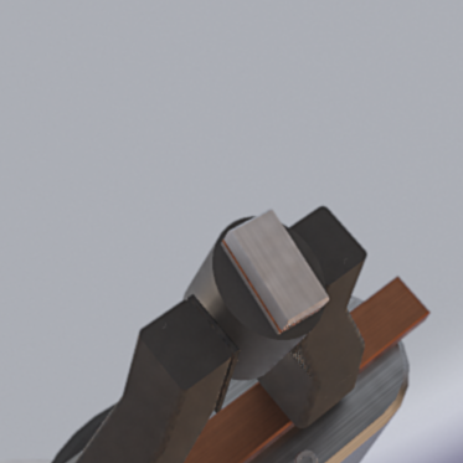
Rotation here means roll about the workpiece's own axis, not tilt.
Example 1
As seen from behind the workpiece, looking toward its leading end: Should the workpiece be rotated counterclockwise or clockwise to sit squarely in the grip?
Clockwise
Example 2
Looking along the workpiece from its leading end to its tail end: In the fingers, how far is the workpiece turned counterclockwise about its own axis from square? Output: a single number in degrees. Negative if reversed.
-5
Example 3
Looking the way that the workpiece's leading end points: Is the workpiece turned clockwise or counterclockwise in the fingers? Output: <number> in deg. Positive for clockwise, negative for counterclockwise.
-5
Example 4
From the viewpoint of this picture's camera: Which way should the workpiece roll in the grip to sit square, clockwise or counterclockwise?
Counterclockwise
